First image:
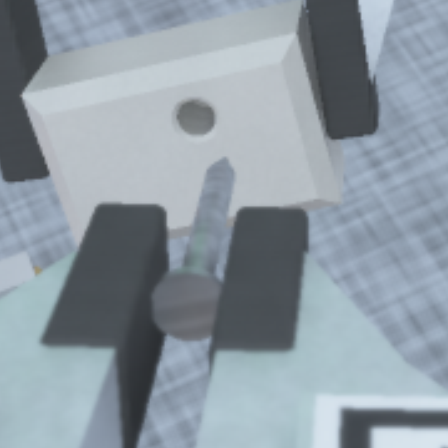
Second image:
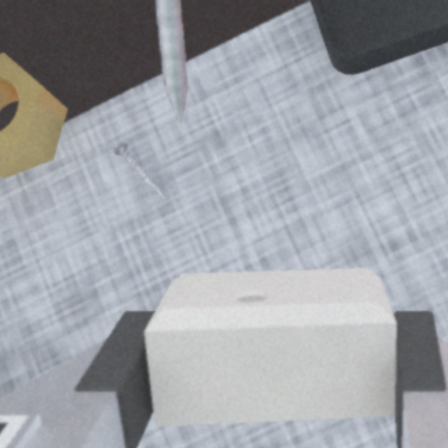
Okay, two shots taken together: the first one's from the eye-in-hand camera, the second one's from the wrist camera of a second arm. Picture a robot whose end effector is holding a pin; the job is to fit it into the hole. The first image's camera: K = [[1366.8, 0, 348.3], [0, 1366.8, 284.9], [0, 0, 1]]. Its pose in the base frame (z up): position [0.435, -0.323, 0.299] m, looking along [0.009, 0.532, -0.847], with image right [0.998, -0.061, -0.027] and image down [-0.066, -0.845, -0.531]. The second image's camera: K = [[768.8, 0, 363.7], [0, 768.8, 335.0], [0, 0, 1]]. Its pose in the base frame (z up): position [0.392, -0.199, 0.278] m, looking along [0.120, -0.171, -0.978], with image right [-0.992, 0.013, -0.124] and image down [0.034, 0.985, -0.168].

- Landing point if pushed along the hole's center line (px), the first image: x=246, y=77
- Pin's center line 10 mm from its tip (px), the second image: x=171, y=36
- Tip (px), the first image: x=224, y=158
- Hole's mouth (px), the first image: x=195, y=119
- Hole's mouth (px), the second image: x=251, y=296
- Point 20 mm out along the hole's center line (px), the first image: x=171, y=191
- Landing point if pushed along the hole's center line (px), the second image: x=196, y=305
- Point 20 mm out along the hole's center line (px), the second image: x=241, y=148
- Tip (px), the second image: x=179, y=123
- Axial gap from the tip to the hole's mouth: 23.4 mm

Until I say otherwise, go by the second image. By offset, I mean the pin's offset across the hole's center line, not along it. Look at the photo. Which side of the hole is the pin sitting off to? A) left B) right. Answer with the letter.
A
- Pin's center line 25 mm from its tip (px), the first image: x=196, y=279
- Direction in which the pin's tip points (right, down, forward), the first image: [0.01, -0.47, 0.88]

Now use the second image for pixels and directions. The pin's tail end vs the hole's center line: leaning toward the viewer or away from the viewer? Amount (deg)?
Away, 0.6 degrees

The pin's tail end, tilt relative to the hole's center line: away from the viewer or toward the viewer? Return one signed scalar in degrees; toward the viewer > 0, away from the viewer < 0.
-0.6

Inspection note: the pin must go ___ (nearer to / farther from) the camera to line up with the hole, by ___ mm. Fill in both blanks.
Farther from, 2.7 mm

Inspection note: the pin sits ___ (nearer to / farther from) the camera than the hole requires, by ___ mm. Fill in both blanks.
Nearer to, 2.7 mm

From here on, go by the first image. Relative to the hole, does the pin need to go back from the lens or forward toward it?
Back from the lens, 6.7 mm.
